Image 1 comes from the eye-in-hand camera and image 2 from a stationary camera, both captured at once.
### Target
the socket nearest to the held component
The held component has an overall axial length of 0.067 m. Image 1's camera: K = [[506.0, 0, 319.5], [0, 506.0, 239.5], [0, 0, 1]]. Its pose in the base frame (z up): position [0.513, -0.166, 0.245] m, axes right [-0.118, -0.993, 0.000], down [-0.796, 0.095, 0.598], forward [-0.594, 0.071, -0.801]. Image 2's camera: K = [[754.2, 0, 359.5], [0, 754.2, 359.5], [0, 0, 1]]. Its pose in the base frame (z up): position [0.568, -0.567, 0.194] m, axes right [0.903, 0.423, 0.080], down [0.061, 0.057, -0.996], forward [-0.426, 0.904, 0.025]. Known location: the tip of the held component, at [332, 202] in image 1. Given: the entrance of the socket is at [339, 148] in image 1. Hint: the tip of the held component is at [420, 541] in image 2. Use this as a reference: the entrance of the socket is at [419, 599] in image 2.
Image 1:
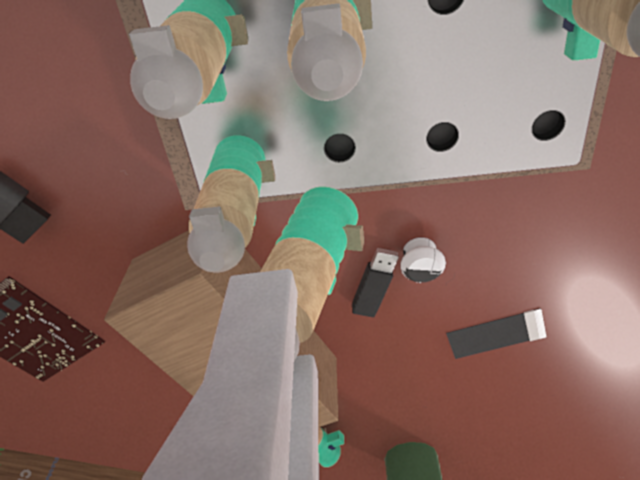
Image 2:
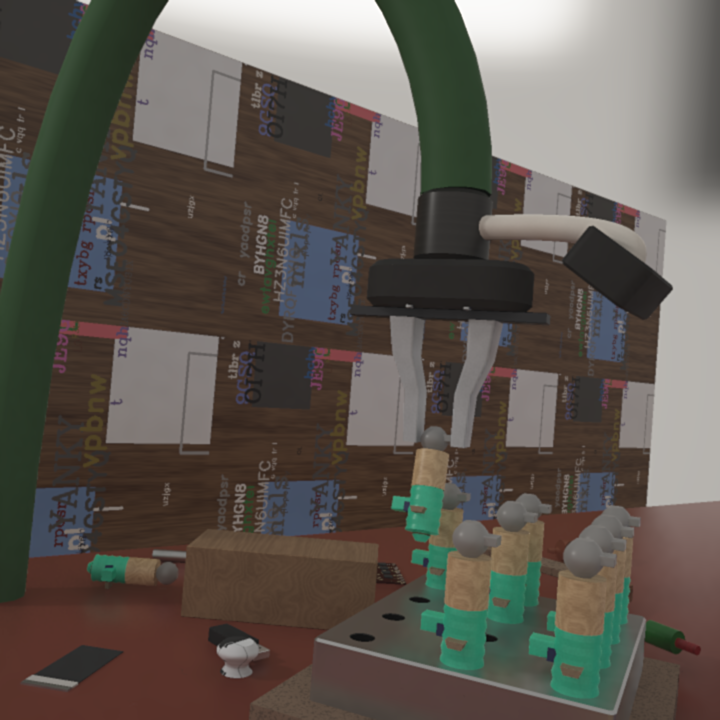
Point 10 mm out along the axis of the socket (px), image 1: [340, 160]
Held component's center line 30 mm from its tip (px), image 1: [303, 263]
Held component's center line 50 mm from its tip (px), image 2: [432, 455]
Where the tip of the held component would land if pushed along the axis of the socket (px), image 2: [416, 597]
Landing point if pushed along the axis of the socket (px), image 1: [331, 157]
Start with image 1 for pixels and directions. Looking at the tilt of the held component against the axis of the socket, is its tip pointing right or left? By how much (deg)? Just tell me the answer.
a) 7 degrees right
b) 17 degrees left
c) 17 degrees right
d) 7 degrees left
c
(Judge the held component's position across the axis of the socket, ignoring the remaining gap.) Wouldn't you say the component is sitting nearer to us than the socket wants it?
No
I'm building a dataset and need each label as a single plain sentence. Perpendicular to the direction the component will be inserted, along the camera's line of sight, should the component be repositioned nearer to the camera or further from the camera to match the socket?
It should be repositioned nearer to the camera.
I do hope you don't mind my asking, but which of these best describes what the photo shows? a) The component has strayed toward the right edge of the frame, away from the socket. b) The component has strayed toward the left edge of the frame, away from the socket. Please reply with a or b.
b
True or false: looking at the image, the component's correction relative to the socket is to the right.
True
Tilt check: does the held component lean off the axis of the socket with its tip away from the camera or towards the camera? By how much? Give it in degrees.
Towards, 3 degrees
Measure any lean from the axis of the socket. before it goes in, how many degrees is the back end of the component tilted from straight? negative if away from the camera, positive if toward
-3°
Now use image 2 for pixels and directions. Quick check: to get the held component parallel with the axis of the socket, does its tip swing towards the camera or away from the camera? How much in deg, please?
Away, 17 degrees
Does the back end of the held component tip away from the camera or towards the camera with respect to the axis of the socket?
Away
